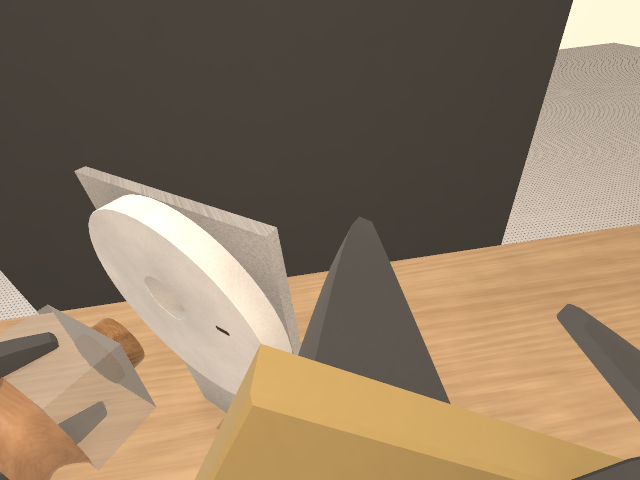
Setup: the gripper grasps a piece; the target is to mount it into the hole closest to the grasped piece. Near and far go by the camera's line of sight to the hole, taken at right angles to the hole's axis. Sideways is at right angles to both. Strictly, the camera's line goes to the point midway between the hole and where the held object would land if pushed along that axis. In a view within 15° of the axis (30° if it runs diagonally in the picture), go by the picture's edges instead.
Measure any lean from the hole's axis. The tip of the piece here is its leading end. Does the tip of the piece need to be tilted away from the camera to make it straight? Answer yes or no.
no
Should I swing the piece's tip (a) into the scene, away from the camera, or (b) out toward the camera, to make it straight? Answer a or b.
b
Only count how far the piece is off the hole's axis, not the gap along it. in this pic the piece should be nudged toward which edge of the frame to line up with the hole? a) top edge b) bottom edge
a
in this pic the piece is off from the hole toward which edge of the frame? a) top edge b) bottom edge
b
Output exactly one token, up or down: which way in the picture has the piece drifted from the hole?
down
